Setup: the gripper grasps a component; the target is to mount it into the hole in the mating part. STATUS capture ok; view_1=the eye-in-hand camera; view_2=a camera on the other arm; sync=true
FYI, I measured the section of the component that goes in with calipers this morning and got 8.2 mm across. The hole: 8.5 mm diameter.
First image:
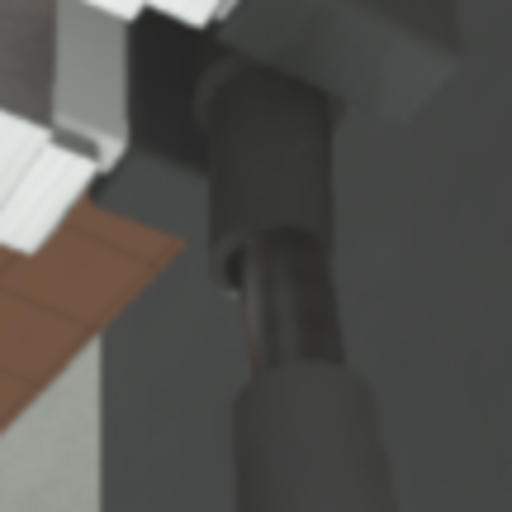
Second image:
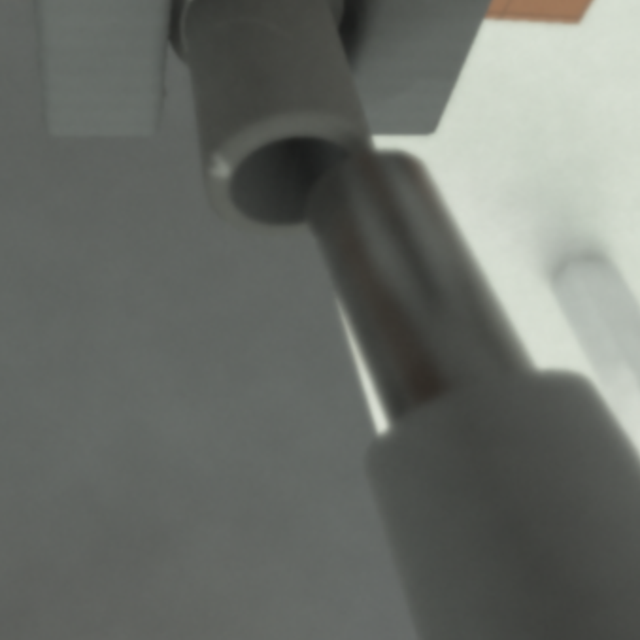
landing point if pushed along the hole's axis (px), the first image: (284, 239)
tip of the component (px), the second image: (365, 193)
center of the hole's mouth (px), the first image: (271, 270)

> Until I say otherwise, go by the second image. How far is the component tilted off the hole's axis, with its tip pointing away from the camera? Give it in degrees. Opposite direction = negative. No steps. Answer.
-3

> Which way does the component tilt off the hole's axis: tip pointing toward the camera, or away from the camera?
toward
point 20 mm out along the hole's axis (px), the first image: (274, 459)
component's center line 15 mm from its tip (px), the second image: (460, 397)
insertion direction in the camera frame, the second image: [-0.06, -0.76, 0.65]
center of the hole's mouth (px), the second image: (292, 183)
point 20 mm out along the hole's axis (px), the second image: (354, 461)
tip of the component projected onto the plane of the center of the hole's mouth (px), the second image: (358, 169)

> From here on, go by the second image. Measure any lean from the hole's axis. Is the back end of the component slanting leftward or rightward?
It slants rightward.
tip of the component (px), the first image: (284, 259)

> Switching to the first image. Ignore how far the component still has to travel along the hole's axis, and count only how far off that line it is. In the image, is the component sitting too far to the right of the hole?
Yes

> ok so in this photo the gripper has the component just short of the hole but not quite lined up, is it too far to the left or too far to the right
too far to the right
